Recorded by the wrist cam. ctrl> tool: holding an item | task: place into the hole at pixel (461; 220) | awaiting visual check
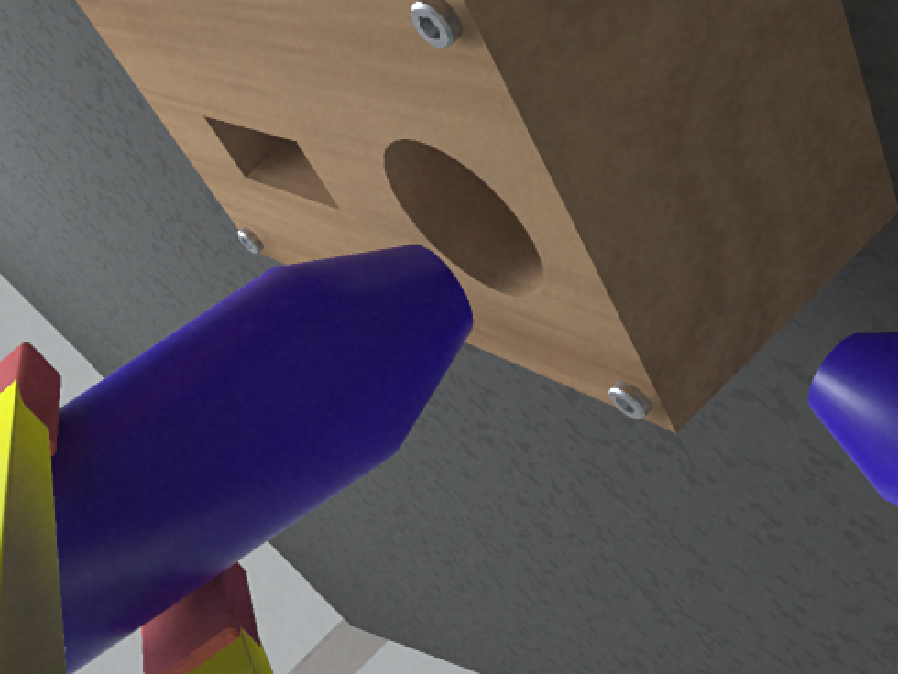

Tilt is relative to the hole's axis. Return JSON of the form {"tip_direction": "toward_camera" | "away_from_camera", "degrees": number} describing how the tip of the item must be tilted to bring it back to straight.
{"tip_direction": "toward_camera", "degrees": 4}
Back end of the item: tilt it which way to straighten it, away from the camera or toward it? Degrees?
Away from the camera, 4°
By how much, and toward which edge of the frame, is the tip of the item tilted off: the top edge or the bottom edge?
11° toward the bottom edge
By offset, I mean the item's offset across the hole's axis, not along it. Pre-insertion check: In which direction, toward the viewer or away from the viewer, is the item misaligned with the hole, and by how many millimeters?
Toward the viewer, 21.3 mm
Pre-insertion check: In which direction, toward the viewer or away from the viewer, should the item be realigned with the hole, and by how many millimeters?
Away from the viewer, 21.3 mm
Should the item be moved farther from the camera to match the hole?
Yes
